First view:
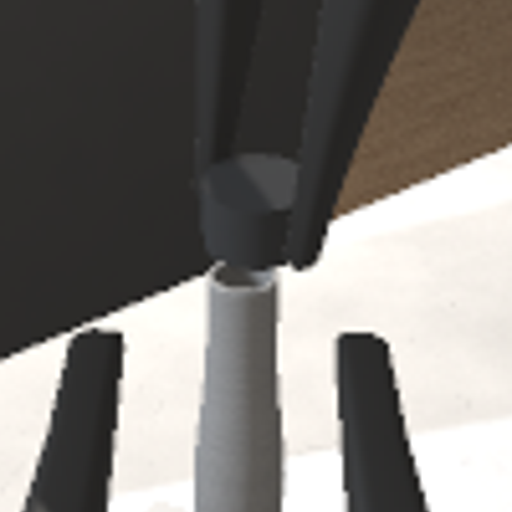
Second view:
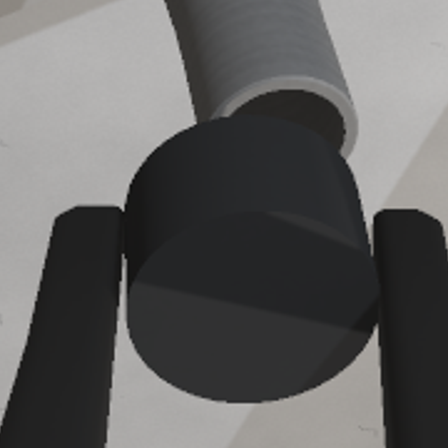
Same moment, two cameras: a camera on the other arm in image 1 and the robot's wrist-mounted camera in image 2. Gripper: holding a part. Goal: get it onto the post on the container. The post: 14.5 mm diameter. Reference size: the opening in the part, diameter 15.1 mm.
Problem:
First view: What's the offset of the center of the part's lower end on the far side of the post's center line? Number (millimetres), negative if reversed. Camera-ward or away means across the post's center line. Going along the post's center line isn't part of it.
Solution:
-5.1

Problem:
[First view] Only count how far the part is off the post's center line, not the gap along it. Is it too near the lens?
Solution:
Yes

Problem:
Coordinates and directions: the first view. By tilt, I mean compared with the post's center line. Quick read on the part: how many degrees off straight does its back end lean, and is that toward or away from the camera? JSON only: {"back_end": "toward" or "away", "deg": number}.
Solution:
{"back_end": "toward", "deg": 7.8}

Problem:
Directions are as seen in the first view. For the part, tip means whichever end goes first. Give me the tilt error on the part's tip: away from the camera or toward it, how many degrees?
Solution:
Away from the camera, 7.8°

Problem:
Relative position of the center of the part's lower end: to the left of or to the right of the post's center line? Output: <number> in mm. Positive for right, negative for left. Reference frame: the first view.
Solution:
2.4

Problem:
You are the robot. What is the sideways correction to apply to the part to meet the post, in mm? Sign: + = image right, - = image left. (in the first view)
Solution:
-2.4 mm
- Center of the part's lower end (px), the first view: (256, 240)
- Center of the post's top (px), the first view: (243, 275)
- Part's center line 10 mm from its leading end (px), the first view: (256, 196)
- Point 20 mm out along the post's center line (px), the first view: (244, 182)
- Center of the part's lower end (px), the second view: (242, 210)
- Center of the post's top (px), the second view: (281, 140)
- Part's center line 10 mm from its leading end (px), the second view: (251, 286)
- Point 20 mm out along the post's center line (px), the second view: (326, 298)
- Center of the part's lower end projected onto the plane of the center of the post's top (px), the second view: (223, 131)
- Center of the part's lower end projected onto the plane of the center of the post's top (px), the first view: (254, 288)

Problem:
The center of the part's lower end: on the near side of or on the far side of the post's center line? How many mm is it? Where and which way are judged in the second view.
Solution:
2.8 mm to the near side
